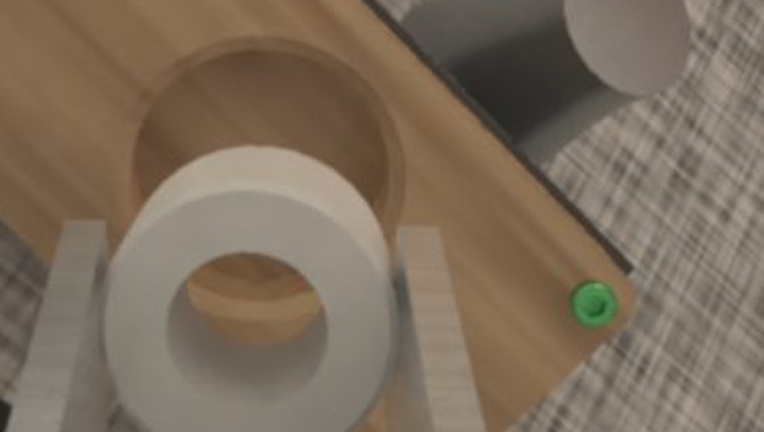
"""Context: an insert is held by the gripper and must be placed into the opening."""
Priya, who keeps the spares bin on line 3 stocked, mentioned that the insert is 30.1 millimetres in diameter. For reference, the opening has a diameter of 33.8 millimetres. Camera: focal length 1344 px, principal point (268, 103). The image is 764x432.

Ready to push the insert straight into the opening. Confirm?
Not yet. Tilt the insert's tail end 3 degrees to the right and 3 degrees away from the viewer, pivoting on its leading end. Move the insert 5 mm toward the viewer. Then push it straight in.
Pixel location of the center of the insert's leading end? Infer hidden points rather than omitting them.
(256, 276)
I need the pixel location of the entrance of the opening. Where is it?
(259, 181)
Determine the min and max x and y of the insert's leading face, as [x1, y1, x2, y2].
[125, 146, 388, 403]
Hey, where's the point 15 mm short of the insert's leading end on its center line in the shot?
(249, 316)
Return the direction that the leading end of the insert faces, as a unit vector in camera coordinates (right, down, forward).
[0.04, -0.14, 0.99]
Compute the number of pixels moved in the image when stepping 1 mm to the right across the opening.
7.8
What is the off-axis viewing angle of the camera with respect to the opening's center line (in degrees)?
14 degrees
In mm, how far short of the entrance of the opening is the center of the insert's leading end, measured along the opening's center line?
Can't tell exactly from nearly end-on: probably 8 to 26 mm. A side view would help.
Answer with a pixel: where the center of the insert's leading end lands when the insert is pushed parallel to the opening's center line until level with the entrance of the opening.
(257, 222)
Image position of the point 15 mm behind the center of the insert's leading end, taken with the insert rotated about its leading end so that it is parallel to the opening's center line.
(256, 323)
